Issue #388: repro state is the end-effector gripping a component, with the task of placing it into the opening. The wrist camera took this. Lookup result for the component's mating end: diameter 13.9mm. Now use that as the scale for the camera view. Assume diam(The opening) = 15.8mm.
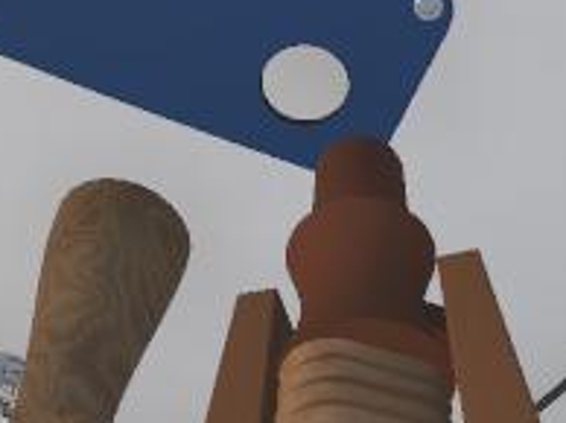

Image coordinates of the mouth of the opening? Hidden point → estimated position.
[304, 86]

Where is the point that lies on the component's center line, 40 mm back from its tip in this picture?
[363, 351]

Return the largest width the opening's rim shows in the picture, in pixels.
88 px

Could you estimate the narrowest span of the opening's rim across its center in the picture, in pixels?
78 px

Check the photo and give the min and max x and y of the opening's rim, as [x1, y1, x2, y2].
[261, 46, 348, 124]

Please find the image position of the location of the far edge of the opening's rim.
[304, 124]

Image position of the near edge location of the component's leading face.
[361, 135]

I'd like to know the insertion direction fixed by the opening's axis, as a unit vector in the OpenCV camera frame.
[-0.11, -0.48, 0.87]

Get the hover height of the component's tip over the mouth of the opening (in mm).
21 mm

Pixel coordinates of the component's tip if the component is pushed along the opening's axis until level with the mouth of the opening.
[357, 109]

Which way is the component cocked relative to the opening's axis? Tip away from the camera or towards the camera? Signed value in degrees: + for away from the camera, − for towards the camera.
4

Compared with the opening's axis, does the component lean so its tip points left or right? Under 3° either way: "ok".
ok

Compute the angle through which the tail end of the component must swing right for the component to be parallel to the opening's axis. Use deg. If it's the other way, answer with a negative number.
1

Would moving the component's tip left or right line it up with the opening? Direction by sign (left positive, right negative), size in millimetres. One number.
10

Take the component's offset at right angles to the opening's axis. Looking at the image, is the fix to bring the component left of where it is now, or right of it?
The fix is to bring it left.

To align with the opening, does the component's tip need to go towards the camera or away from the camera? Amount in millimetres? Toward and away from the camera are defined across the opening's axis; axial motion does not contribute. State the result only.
Towards, 4 mm

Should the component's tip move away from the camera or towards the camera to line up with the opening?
Towards

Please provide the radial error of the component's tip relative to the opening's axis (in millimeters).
11 mm
